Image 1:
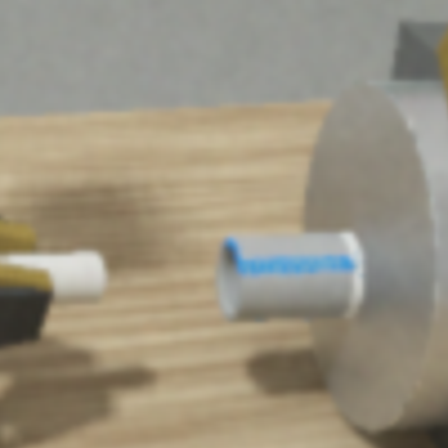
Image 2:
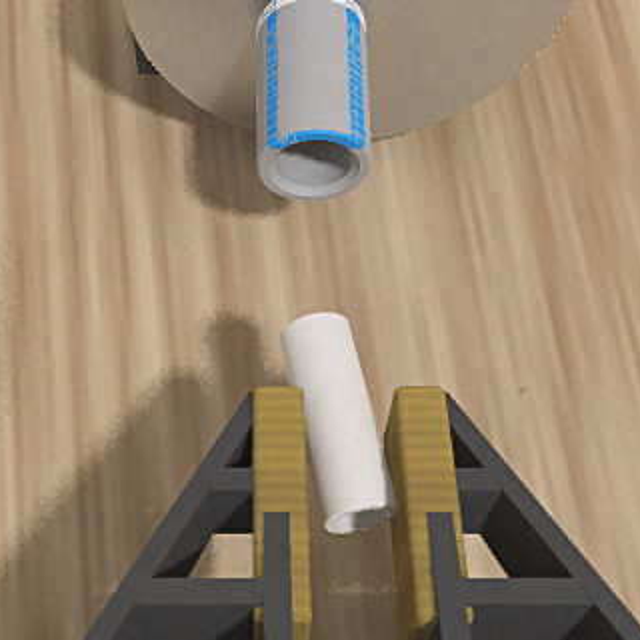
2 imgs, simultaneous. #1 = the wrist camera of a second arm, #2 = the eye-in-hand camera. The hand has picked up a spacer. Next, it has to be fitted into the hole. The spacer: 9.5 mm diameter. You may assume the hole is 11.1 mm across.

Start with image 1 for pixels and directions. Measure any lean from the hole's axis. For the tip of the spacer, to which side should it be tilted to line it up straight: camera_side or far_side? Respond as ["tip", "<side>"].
["tip", "camera_side"]
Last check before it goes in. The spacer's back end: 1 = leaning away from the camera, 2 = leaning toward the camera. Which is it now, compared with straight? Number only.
2
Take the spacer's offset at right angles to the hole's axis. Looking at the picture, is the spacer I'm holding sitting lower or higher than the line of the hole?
higher
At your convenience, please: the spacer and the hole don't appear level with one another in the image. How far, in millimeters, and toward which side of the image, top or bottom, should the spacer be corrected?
Toward the bottom, 1 mm
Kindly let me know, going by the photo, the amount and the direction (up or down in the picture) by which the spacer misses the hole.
Up, 1 mm
